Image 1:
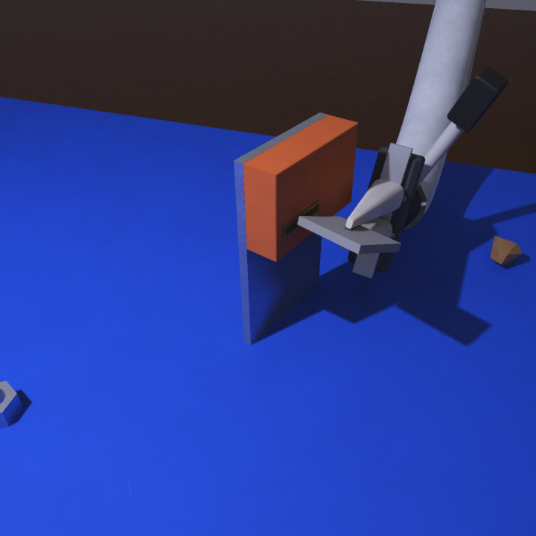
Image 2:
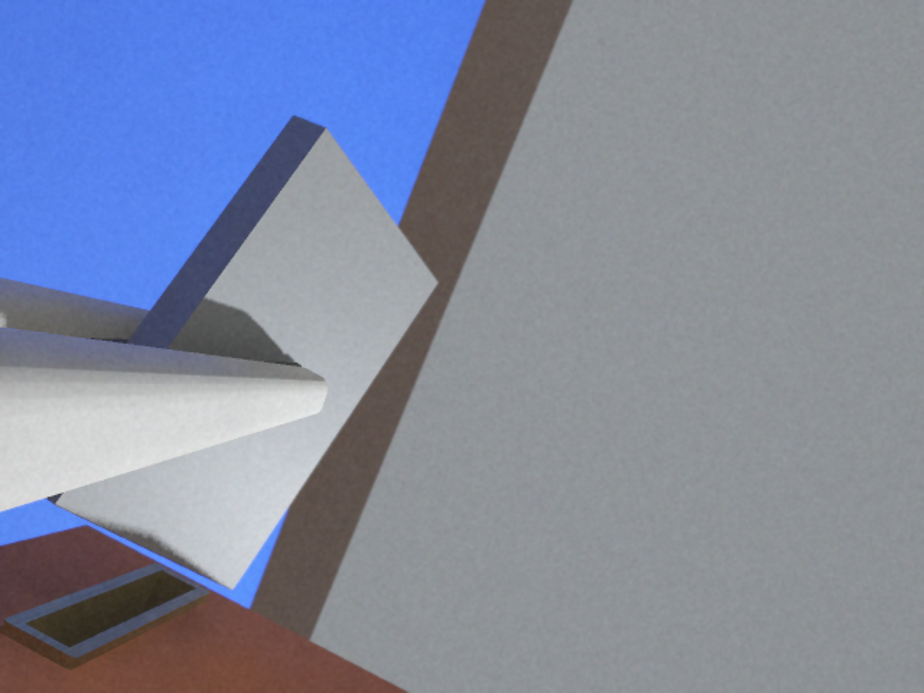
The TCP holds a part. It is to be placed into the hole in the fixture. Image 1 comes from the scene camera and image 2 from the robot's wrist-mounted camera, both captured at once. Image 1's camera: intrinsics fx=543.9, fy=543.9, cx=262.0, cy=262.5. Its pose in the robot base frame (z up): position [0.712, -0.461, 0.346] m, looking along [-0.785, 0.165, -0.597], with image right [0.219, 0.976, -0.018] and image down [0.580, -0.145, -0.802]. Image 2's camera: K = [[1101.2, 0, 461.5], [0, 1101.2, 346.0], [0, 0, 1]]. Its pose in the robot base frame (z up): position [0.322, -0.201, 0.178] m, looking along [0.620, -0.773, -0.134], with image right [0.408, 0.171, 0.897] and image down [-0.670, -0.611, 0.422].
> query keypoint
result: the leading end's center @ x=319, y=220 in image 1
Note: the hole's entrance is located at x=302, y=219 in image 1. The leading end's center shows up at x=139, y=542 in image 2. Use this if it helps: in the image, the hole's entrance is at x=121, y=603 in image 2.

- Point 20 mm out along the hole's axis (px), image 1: x=325, y=227
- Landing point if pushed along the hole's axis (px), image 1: x=306, y=215
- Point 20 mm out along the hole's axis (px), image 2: x=178, y=481
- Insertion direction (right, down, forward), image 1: [-0.79, -0.36, 0.50]
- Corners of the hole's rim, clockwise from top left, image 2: x=24, y=623, x=161, y=569, x=196, y=588, x=69, y=647

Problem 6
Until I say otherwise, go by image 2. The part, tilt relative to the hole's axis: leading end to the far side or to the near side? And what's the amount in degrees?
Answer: 11° to the near side
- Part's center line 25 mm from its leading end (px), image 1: x=342, y=231
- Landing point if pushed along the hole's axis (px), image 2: x=106, y=612
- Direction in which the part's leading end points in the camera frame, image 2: [-0.53, 0.82, -0.21]

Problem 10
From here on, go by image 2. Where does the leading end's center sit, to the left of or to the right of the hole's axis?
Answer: Left

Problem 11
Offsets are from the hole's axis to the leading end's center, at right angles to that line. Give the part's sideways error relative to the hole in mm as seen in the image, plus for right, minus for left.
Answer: -1 mm

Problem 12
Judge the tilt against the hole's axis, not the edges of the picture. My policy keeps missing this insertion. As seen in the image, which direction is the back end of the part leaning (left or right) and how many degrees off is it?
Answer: Right, 10 degrees

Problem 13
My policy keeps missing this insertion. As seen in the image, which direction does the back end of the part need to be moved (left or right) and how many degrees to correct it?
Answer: Left, 10 degrees
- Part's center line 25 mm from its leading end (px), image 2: x=240, y=397

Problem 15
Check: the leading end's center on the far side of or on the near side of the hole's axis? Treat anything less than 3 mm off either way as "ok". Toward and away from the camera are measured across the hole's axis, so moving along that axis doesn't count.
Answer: Near side

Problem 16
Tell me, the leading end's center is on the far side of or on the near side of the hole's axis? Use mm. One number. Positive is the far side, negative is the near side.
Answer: -6

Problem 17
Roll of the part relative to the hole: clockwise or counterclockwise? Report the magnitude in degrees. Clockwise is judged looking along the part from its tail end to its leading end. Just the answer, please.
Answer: 22° clockwise

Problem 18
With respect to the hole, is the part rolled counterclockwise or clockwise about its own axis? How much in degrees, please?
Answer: 22° clockwise

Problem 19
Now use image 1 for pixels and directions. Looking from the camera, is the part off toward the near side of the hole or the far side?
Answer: Far side

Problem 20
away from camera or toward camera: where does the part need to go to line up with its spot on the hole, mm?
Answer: toward camera, 4 mm
